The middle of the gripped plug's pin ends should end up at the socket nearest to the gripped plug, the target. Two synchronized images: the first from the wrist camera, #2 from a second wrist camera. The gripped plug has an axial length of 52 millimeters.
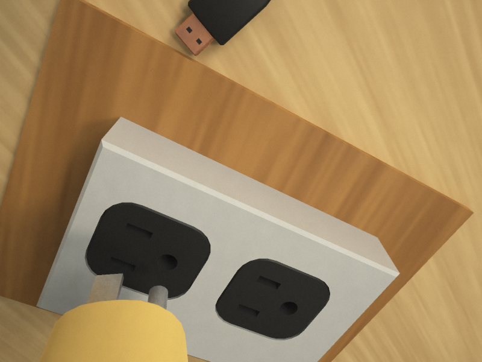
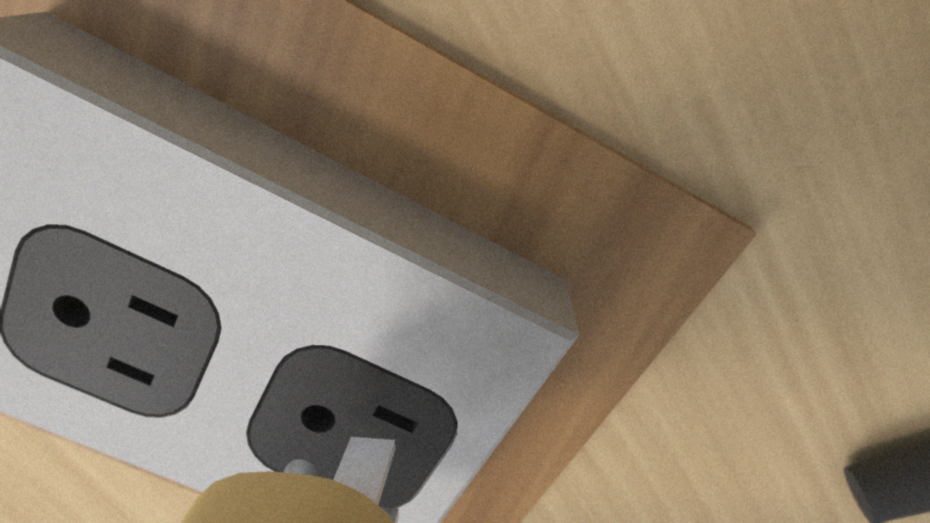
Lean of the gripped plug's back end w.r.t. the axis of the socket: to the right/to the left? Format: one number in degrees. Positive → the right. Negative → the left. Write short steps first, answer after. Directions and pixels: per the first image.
Tip at (135, 292)
10 mm back along its center line: (129, 325)
If it were straight, that would be at (125, 324)
The difference has a component of 3.3 px to the right
At about 4.43 px/mm, that's 3.3 / 4.43 = 0.7 mm
Its back end leans asin(0.7 / 10) = 4° that way, so its tip points to the left
=> +4

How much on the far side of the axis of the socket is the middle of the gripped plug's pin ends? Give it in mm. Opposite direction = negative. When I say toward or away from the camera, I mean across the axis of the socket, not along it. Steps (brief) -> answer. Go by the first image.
The first image: tip at (135, 292), socket at (147, 255)
The second image: tip at (342, 472), socket at (350, 433)
Let g be the gap along the axis, d the offset away from the first image's camera, and s the offset to the right in the first image
s ≈ -0.3 mm
In the first image it looks 9.8 mm out along the axis: 0.65 g + 0.76 d = 9.8
In the second image it looks 5.7 mm out along the axis: 0.67 g - 0.74 d - 0.03 s = 5.7
Solving: g = 11.7 mm, d = 2.9 mm
=> +2.9

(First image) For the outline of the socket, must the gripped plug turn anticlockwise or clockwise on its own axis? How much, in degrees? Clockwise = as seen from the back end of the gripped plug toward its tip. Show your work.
Across its tip, its midline runs from (102, 295) to (168, 290)
Matched to the socket, that would run from (103, 283) to (165, 301)
So it's rolled about 28° anticlockwise
=> clockwise, 28°

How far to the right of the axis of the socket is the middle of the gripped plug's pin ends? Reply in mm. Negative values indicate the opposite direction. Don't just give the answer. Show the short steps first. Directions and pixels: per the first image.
Tip at (135, 292), socket at (147, 255)
Gap along the axis ≈ 11.7 mm
Pushed straight in, it lands at (144, 262)
Its miss has a component of 1.0 px to the left
Scale that way ≈ 3.62 px/mm
Offset = 1.0 / 3.62 = 0.3 mm
=> -0.3
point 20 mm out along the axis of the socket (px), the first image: (131, 310)
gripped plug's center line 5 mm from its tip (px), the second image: (331, 498)
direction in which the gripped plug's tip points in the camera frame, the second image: [0.11, -0.41, 0.91]
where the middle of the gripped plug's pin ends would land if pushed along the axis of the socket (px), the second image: (357, 420)

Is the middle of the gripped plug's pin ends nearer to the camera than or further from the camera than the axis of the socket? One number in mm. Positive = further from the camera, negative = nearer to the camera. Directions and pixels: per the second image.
-2.9

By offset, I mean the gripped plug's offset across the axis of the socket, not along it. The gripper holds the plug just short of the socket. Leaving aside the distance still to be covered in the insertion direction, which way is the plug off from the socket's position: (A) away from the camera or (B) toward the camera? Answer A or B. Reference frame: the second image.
B
